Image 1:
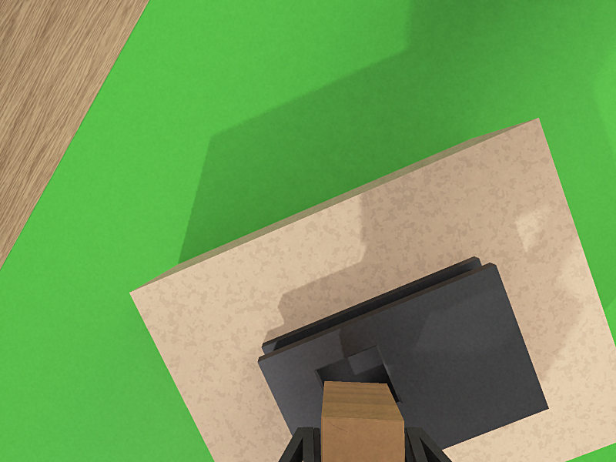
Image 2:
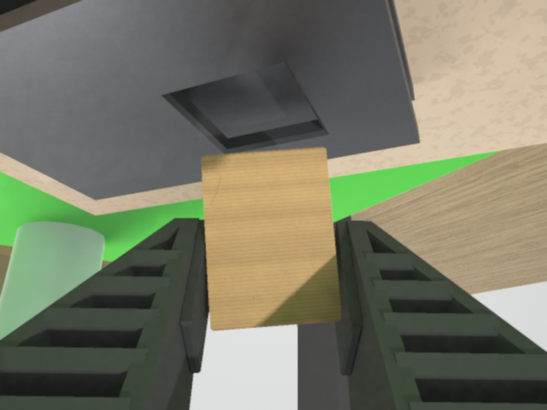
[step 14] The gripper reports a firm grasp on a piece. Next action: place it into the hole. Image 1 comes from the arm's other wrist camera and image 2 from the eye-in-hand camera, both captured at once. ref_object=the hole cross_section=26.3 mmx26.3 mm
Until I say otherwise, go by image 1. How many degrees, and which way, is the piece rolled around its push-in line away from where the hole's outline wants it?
23° clockwise.
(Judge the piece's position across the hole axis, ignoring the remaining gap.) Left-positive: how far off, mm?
3.8 mm
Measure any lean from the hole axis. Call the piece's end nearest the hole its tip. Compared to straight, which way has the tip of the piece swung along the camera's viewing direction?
Away from the camera
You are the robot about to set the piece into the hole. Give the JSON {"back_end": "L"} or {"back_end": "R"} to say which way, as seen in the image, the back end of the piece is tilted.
{"back_end": "L"}
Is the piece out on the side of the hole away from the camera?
Yes
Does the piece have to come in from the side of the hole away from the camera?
Yes
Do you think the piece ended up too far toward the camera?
No
